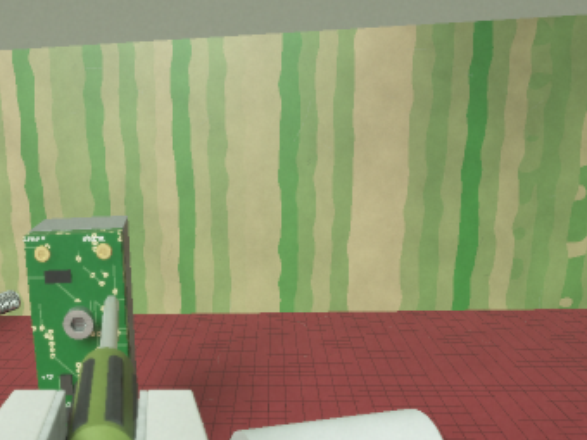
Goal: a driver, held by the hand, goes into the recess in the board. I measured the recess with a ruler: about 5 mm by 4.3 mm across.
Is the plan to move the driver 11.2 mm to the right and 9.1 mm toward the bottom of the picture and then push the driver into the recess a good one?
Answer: No. That move goes the wrong way. Tilt the driver's tail end 3° to the left, pivoting on its tip. Turn it 2° anticlockwise, as seen from its tail end. Move the driver 11.2 mm to the left and 9.1 mm toward the bottom of the picture. Then guide it straight in.
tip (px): (111, 301)
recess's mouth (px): (78, 324)
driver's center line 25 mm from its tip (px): (110, 322)

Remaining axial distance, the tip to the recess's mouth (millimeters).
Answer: Can't tell exactly when looking along the axis: roughly 0 to 22 mm. A look from the side would settle it.
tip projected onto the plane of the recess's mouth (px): (113, 295)
